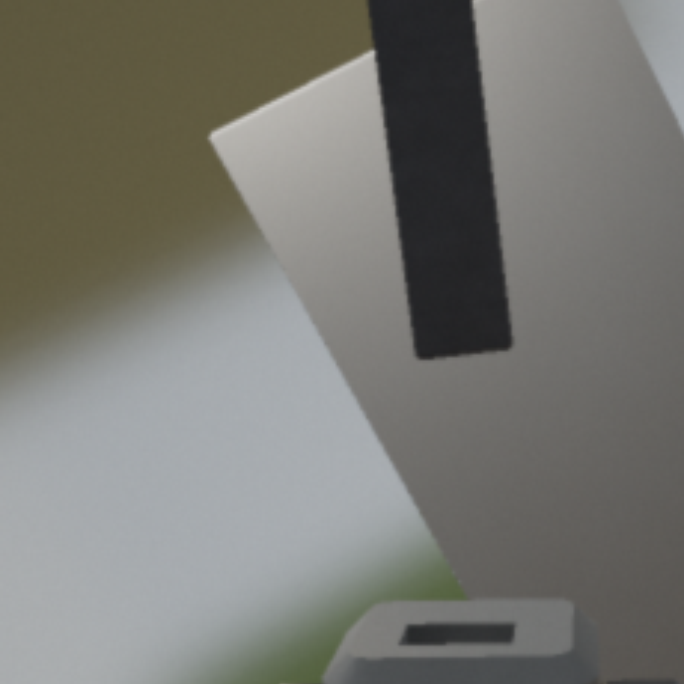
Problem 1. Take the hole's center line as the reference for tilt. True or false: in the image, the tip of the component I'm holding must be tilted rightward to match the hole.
False
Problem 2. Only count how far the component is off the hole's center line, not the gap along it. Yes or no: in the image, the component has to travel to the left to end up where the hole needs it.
Yes
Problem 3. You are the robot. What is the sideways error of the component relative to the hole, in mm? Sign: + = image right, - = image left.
+1 mm
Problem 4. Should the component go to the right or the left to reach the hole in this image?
The left
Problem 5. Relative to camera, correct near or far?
Near
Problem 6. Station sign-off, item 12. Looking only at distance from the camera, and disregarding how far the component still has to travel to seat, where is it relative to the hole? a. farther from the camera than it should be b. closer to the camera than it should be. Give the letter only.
a
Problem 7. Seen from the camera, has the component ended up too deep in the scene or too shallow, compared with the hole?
Too deep
